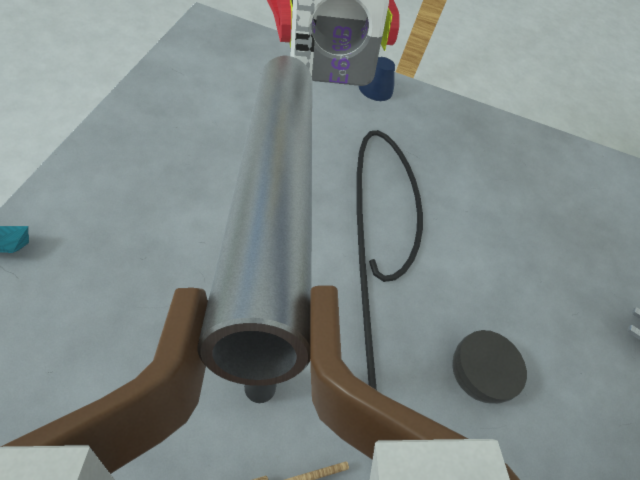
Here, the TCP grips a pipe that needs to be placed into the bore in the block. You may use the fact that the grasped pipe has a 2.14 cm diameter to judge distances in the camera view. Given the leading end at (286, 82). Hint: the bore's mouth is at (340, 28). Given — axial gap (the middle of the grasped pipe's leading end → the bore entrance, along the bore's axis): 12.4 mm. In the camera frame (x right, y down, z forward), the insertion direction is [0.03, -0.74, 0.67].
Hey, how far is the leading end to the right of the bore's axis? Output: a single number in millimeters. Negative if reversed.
-19.8
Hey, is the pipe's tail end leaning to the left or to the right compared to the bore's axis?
right
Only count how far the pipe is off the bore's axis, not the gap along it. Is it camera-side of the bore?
No.
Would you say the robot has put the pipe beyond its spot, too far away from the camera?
Yes
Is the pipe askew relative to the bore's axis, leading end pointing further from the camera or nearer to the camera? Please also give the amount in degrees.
further, 7 degrees
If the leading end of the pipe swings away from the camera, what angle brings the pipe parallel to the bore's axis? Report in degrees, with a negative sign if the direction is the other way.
-7
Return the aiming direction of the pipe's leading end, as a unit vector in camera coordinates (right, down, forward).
[-0.01, -0.66, 0.76]
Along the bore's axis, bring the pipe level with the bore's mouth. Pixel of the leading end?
(288, 67)
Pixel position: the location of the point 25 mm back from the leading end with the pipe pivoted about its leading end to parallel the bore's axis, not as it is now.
(280, 116)
